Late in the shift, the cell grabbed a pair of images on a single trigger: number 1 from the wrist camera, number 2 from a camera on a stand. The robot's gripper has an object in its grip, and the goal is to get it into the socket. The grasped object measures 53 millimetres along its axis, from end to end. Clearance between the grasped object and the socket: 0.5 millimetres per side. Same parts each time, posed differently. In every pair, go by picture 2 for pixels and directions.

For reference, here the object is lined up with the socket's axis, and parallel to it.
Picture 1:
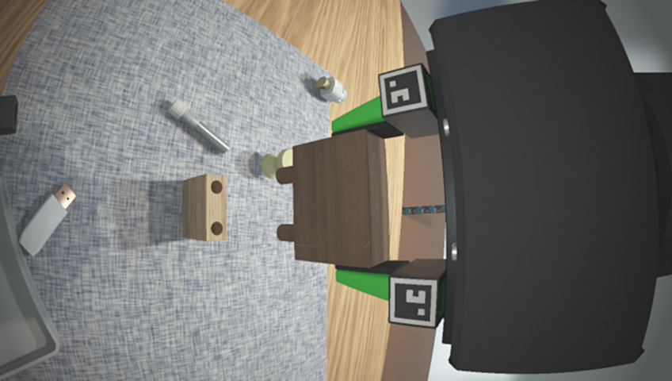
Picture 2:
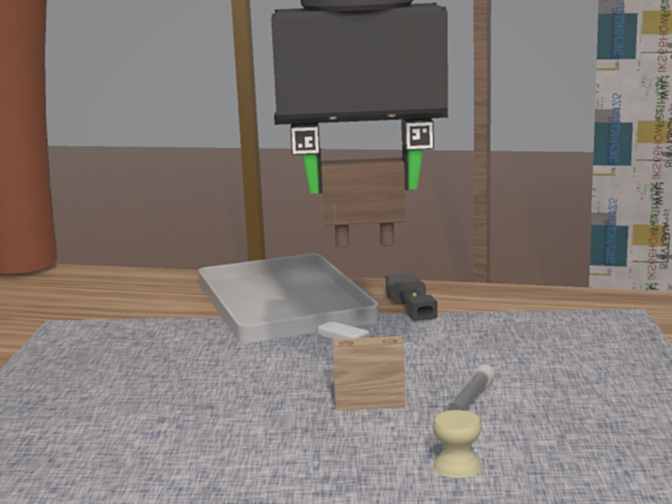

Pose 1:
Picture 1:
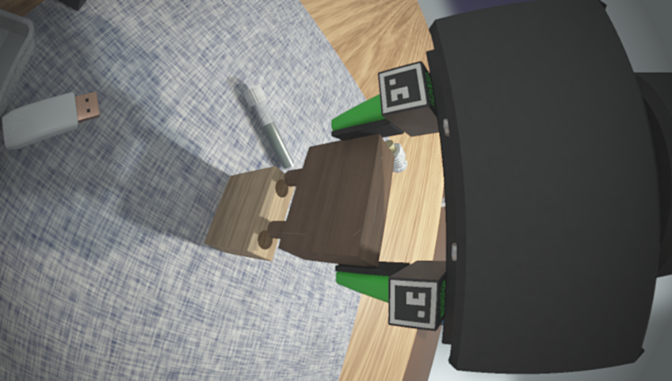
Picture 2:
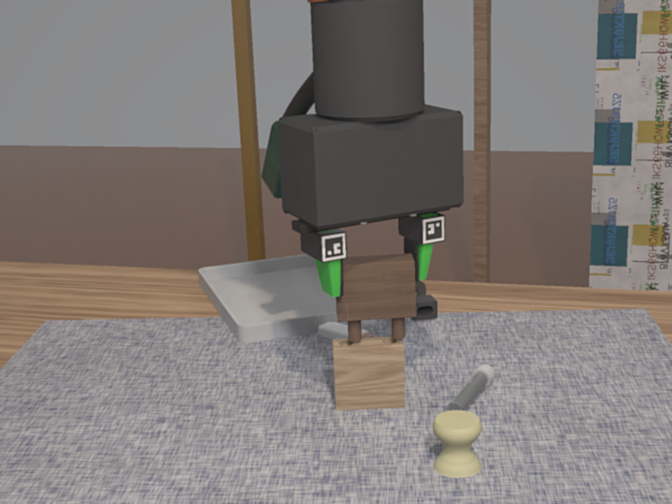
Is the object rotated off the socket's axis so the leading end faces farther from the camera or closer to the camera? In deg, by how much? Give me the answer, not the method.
0°
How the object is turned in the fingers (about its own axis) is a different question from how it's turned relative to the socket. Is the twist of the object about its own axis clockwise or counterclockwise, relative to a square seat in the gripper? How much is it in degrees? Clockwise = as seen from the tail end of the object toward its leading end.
Clockwise, 24°
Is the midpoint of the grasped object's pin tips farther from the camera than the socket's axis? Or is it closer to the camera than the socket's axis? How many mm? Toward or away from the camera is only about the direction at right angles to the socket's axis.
Closer, 0.4 mm
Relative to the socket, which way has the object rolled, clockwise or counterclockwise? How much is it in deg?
Counterclockwise, 1°
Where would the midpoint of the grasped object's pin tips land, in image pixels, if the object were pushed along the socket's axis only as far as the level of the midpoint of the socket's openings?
(377,342)
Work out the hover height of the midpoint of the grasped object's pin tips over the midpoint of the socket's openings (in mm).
2.5 mm

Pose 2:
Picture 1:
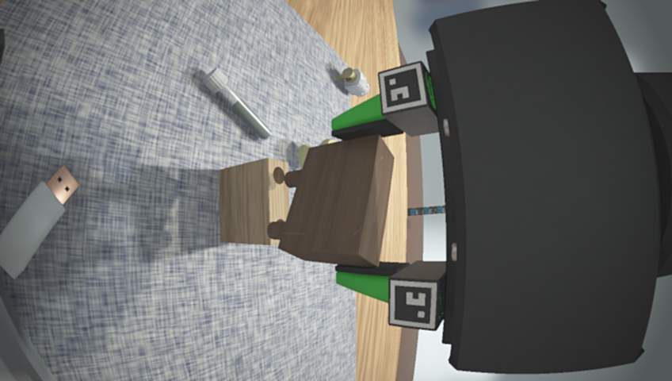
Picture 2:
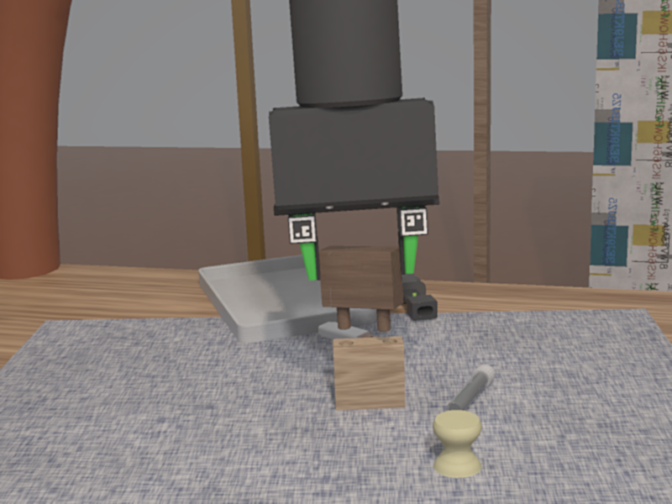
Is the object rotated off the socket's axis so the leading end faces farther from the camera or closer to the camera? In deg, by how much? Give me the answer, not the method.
Closer, 6°
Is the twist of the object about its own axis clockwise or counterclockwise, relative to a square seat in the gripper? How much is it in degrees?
Clockwise, 25°
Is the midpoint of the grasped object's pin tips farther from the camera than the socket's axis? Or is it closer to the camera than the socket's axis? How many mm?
Farther, 6.4 mm
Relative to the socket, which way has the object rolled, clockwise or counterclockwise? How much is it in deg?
Clockwise, 25°
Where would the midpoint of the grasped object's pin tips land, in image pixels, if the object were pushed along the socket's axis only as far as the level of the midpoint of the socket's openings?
(364,338)
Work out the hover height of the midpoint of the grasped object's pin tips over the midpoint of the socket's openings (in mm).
6.6 mm
